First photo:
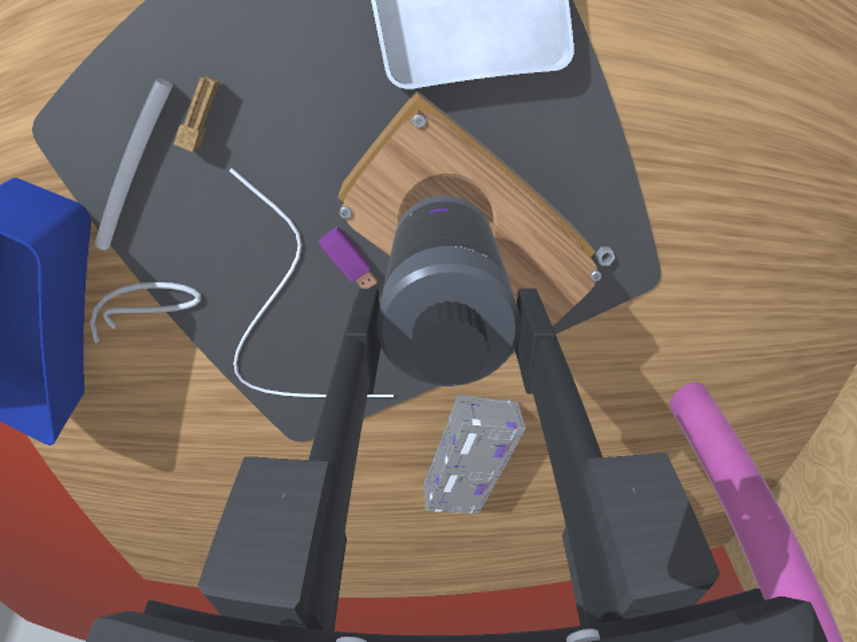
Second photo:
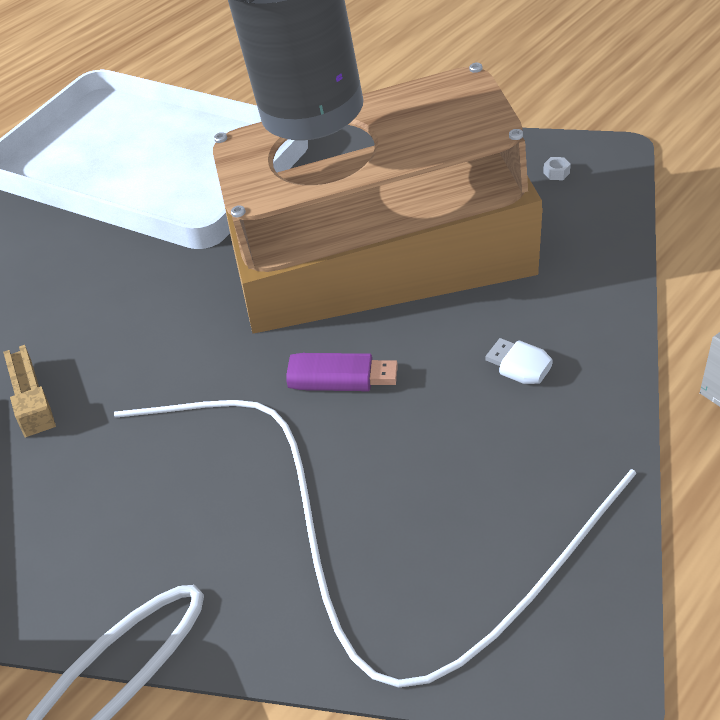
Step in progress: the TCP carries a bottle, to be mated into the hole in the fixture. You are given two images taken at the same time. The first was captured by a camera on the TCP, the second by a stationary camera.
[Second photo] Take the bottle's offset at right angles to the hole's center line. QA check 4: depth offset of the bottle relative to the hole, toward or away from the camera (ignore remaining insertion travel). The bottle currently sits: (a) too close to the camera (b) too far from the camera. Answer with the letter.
a
